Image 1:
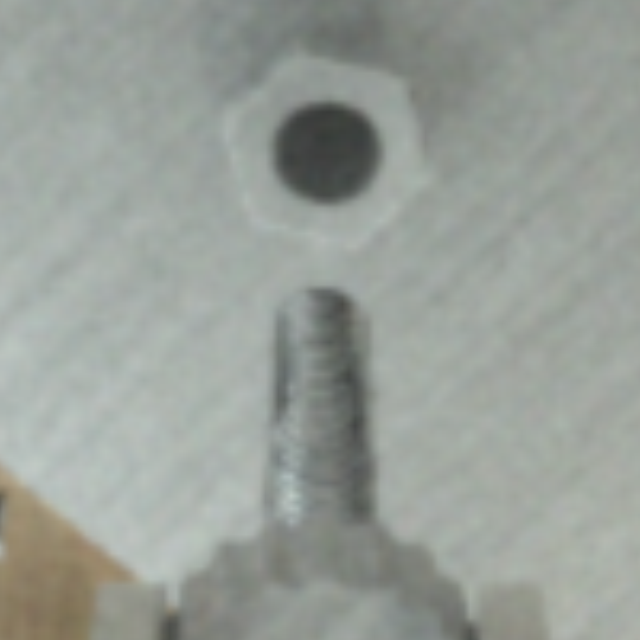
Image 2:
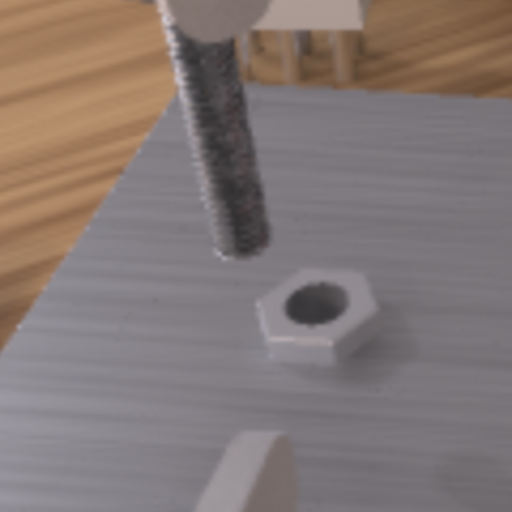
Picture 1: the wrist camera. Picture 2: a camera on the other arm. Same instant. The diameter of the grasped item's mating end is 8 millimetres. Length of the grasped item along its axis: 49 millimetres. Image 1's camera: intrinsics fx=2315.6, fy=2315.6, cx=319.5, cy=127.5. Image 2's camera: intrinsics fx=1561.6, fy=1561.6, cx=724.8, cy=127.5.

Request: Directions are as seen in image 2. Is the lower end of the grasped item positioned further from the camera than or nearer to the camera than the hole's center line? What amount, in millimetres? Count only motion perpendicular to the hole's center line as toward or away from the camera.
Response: 2.4 mm nearer
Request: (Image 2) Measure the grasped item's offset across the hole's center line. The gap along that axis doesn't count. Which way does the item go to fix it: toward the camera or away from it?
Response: Away from the camera, 2.4 mm.
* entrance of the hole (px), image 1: (327, 153)
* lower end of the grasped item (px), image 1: (320, 329)
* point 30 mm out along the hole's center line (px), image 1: (328, 318)
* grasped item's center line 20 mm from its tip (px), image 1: (320, 460)
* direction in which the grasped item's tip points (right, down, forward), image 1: [0.00, -0.37, 0.93]
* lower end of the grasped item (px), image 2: (242, 244)
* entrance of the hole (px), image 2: (317, 303)
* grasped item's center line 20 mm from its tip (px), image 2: (217, 121)
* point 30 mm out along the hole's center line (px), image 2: (287, 131)
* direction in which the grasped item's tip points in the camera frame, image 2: [-0.02, 0.82, 0.57]
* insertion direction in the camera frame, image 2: [-0.02, 0.82, 0.57]
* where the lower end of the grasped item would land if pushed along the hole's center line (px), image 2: (259, 326)
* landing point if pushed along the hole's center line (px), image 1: (320, 248)
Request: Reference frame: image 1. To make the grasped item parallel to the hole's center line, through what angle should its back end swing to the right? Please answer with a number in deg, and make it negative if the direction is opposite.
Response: 0.0
